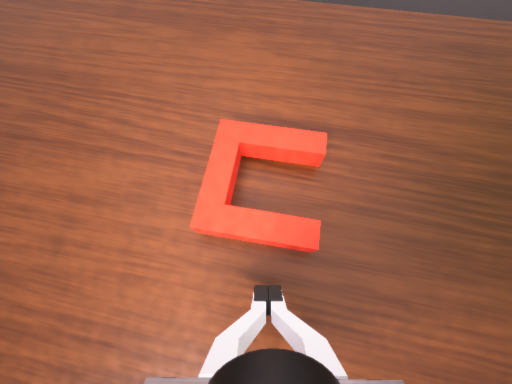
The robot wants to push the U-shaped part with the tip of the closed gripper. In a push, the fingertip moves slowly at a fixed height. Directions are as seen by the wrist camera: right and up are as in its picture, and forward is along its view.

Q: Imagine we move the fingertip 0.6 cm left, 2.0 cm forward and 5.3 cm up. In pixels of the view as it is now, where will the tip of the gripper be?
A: (259, 220)

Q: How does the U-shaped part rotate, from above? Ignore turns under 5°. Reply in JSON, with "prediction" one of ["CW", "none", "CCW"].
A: {"prediction": "none"}
